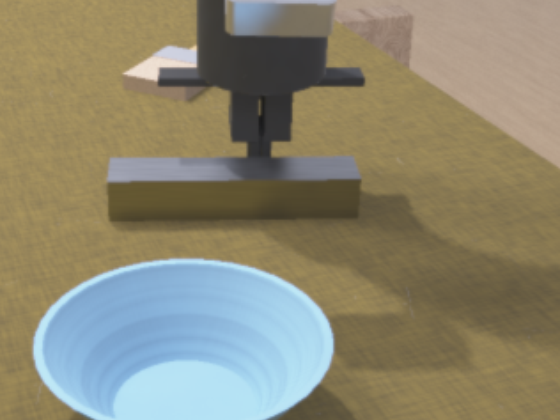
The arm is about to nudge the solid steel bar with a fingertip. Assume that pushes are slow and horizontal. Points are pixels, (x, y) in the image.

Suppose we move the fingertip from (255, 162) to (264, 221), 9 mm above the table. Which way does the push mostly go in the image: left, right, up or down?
down

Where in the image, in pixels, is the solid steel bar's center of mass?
(233, 188)

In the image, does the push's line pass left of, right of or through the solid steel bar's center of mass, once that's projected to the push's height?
Right of it

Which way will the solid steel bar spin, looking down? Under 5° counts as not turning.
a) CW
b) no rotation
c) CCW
a
